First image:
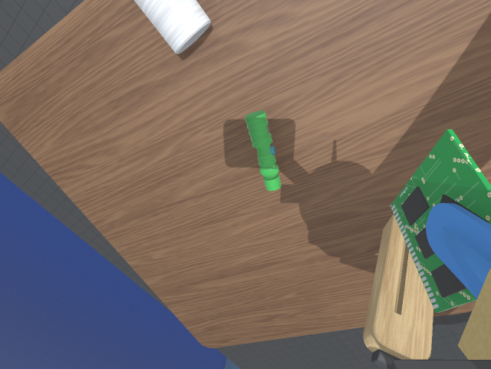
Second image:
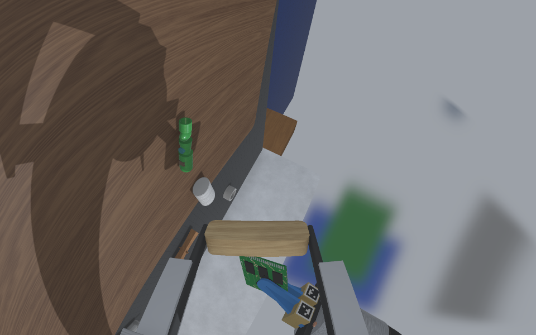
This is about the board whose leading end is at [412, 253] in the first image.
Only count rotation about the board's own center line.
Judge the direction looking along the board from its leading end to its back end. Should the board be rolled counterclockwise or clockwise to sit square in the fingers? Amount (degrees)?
counterclockwise, 5°
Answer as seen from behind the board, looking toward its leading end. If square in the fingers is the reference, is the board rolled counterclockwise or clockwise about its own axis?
counterclockwise
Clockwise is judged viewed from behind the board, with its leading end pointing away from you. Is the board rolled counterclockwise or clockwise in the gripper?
counterclockwise
